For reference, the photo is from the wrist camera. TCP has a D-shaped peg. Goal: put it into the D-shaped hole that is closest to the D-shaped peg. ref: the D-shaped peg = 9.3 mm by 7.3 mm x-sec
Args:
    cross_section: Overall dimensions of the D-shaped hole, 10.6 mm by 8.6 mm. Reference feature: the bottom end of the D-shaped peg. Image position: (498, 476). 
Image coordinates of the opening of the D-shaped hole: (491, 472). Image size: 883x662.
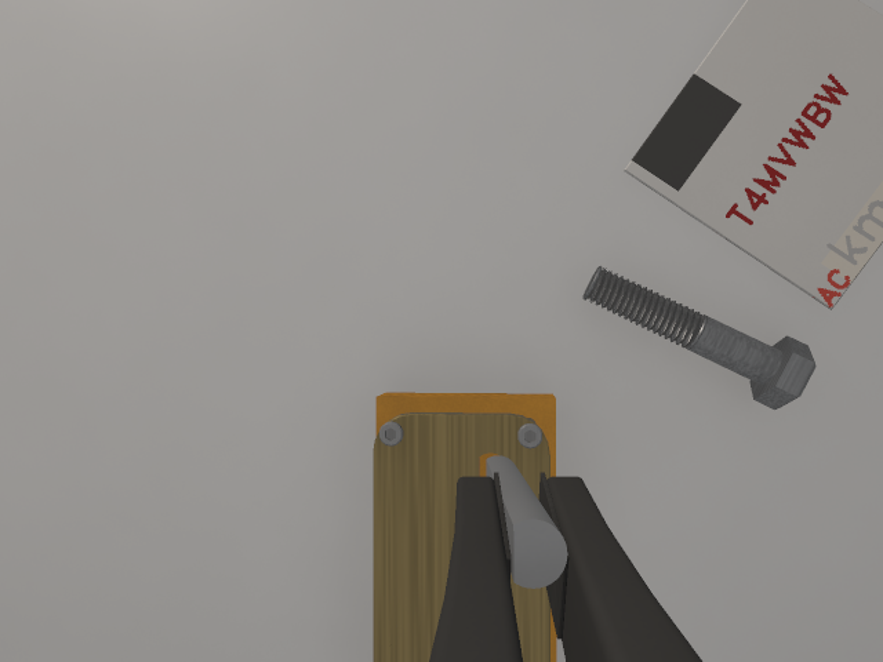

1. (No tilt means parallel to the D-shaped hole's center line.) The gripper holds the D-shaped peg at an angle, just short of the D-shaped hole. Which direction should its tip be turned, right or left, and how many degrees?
Right, 6 degrees
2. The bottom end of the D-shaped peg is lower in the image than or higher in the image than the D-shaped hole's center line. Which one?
higher
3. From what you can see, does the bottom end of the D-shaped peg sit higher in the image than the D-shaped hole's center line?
yes
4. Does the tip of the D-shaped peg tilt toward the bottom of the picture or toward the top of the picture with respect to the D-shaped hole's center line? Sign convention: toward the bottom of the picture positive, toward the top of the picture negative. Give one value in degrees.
2
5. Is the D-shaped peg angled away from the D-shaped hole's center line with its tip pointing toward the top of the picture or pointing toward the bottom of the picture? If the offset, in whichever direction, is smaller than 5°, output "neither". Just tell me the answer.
neither
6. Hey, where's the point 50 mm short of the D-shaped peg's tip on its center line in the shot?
(527, 541)
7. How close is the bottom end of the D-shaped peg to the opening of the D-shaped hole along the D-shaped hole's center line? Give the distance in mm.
Unclear when looking along the axis: probably 22 to 40 mm. A side view would help.
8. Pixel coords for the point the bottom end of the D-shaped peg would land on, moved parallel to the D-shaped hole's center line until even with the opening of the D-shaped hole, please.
(500, 452)
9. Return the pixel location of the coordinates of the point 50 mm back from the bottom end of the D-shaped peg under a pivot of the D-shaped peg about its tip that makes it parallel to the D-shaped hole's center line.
(491, 553)
